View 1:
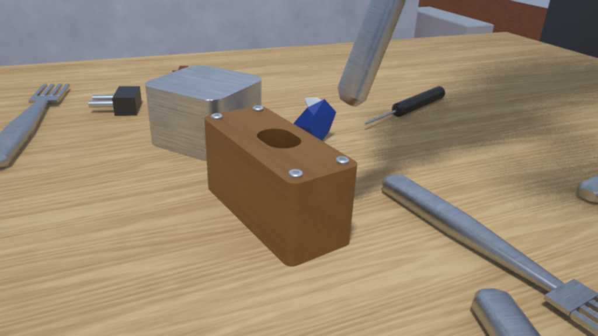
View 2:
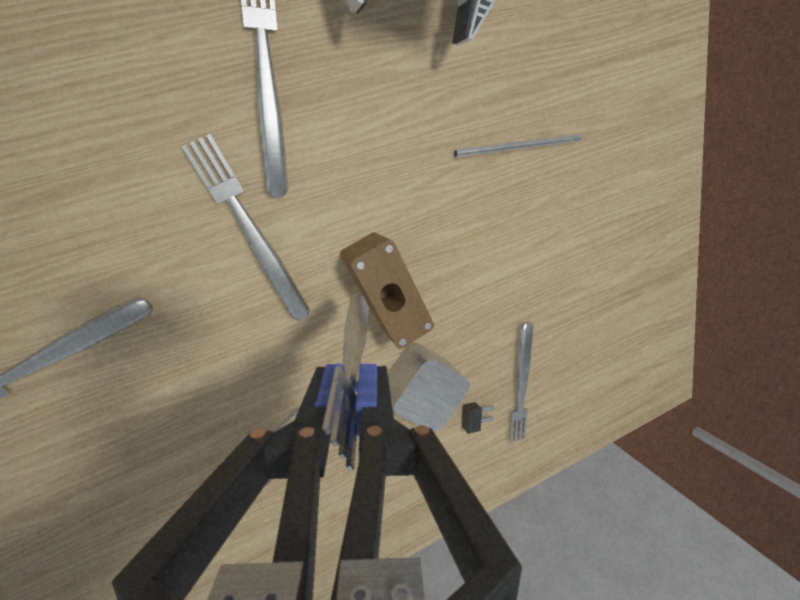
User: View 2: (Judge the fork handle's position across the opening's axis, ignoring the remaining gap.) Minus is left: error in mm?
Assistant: -28.6 mm

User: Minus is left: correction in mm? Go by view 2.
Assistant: 28.6 mm

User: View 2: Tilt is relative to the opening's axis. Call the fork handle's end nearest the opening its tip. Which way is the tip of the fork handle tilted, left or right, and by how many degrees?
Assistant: Right, 17 degrees

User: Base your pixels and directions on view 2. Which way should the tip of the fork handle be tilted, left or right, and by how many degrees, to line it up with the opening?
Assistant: Left, 17 degrees

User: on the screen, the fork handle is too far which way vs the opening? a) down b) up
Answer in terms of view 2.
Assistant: b

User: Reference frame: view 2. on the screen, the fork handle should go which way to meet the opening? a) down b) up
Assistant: a

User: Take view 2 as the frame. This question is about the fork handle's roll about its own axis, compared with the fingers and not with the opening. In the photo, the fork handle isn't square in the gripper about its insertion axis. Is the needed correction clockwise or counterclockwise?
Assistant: Clockwise

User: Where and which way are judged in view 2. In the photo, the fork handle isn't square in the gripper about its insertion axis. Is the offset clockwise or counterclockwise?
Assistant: Counterclockwise

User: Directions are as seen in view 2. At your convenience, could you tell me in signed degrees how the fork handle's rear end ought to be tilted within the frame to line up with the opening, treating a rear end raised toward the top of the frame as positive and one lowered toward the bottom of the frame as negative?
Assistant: +2°

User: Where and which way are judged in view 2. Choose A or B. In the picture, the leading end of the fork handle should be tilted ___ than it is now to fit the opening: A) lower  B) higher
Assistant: A
